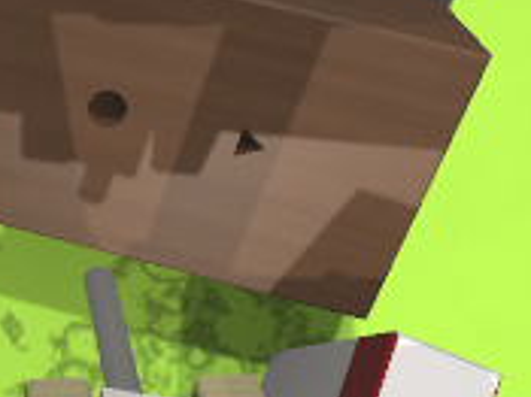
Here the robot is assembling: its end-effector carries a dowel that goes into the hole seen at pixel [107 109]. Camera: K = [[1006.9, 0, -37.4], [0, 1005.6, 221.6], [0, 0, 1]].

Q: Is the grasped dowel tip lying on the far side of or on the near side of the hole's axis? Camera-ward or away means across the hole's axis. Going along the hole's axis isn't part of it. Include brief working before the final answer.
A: Tip at [98, 278], hole at [107, 109]
Gap along the axis ≈ 21.2 mm
Pushed straight in, it lands at [105, 221]
Its miss has a component of 111.6 px to the far side
Scale that way ≈ 5.15 px/mm
Offset = 111.6 / 5.15 = 21.7 mm
Final answer: Far side
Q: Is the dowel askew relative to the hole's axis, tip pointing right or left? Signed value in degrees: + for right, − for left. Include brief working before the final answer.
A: Tip at [98, 278]
30 mm back along its center line: [124, 391]
If it were straight, that would be at [85, 386]
The difference has a component of 38.3 px right
At about 7.33 px/mm, that's 38.3 / 7.33 = 5.2 mm
Its back end leans asin(5.2 / 30) = 10° that way, so its tip points left
Final answer: -10
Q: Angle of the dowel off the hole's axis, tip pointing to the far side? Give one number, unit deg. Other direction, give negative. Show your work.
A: Tip at [98, 278]
30 mm back along its center line: [124, 391]
If it were straight, that would be at [85, 386]
The difference has a component of 0.6 px to the far side
At about 5.9 px/mm, that's 0.6 / 5.9 = 0.1 mm
Its back end leans asin(0.1 / 30) = 0° that way
Final answer: 0
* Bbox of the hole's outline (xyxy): [88, 90, 126, 127]
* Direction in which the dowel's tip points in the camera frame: [0.00, -0.47, 0.88]
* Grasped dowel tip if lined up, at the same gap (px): [100, 156]
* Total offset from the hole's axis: 21.8 mm
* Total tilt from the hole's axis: 10°
